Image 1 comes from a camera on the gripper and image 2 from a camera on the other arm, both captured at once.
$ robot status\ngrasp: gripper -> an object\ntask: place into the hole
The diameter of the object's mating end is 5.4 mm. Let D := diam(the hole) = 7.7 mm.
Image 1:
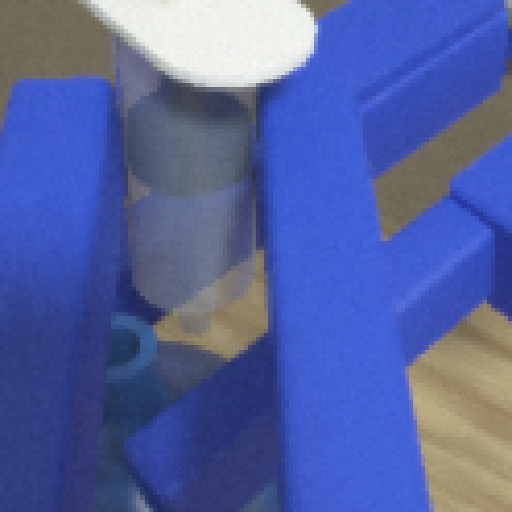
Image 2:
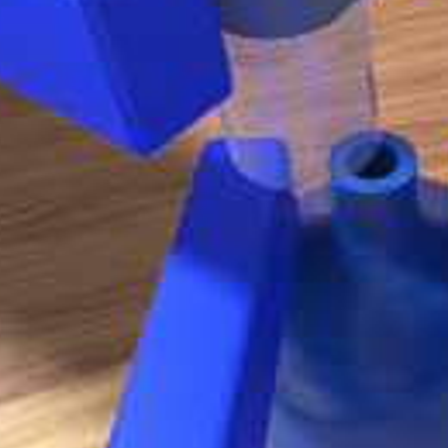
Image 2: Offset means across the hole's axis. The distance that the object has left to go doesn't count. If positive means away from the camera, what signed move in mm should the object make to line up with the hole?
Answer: +9.4 mm

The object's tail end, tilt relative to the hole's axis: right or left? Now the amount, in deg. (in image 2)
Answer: Left, 1°

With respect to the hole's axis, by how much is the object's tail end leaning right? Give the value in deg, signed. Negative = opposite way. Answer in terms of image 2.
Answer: -1

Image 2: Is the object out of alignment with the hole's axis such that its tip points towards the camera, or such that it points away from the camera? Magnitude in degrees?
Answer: Away, 2°
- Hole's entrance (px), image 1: (114, 346)
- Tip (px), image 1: (195, 324)
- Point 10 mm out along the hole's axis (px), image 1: (107, 301)
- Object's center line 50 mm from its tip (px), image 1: (187, 44)
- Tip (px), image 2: (319, 201)
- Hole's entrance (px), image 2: (373, 160)
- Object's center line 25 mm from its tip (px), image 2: (289, 49)
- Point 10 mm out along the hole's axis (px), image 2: (368, 107)
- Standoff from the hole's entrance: 2.9 mm
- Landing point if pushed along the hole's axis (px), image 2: (321, 216)
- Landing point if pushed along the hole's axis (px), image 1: (196, 337)
